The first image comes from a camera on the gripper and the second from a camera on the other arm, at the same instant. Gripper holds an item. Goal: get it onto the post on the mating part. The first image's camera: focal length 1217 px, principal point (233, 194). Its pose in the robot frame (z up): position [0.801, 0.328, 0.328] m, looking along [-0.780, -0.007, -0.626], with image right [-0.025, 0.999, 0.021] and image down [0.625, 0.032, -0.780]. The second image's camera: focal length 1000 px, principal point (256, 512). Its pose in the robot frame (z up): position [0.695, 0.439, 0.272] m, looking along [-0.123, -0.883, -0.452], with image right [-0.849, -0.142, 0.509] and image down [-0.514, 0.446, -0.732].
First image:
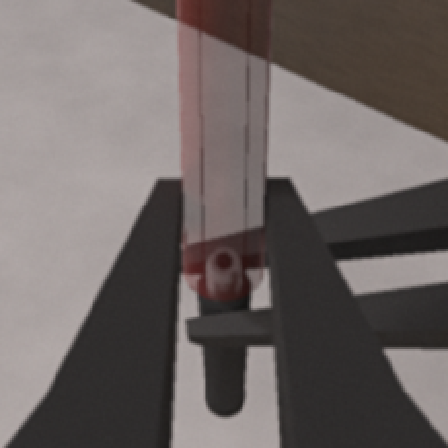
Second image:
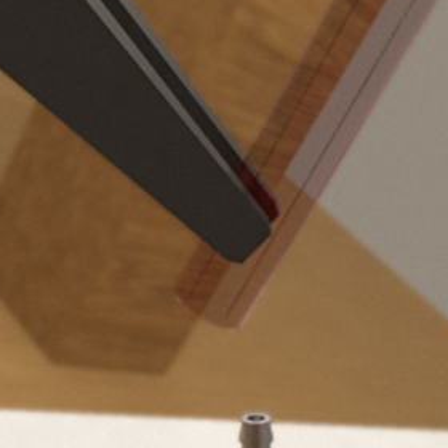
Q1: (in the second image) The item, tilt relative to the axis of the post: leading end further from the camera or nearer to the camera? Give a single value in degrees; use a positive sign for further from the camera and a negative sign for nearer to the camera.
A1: 4.8
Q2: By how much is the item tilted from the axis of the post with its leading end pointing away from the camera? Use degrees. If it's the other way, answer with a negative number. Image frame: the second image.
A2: 4.8
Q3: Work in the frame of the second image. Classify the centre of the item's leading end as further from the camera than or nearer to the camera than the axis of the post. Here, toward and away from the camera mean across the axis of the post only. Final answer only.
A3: Further
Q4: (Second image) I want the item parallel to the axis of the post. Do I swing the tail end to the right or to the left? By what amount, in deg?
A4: Left, 30.2°
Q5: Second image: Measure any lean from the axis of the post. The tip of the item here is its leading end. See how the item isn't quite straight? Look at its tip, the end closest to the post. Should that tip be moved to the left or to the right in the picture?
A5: Right
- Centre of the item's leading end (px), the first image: (223, 274)
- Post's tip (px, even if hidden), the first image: (224, 261)
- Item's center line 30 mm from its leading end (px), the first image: (224, 52)
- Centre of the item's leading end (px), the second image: (206, 308)
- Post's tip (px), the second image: (255, 418)
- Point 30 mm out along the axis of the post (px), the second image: (255, 160)
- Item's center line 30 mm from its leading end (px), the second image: (346, 67)
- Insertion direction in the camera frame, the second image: [0.00, 0.89, 0.45]
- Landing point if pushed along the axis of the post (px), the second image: (209, 416)
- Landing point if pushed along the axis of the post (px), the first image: (224, 305)
